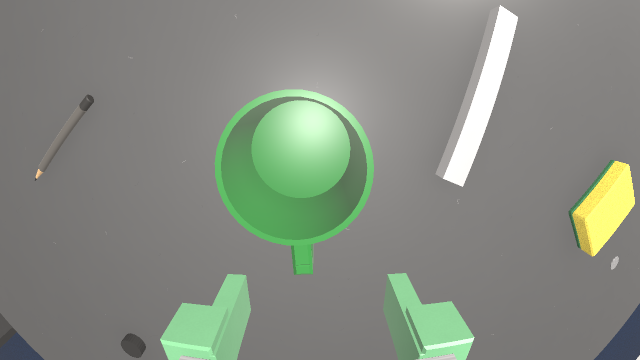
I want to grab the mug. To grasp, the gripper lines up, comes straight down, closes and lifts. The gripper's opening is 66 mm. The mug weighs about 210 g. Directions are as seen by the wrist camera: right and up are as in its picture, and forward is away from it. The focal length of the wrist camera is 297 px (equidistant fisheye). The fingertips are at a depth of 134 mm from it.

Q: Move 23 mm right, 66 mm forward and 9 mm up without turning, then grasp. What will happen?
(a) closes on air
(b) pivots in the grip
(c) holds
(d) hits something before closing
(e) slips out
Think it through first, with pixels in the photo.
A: Open fingertips: (303, 246) and (397, 243)
Their height above the table: 42 mm
Way in: a finger hits the mug at (294, 249).
Answer: d

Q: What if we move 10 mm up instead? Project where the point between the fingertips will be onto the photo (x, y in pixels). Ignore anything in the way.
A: (316, 274)

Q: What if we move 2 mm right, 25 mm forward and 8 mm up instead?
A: (320, 264)

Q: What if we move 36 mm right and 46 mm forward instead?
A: (374, 266)

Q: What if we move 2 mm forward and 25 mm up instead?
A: (316, 243)

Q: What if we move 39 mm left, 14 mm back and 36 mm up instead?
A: (223, 222)

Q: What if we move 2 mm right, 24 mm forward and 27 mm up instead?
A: (320, 230)
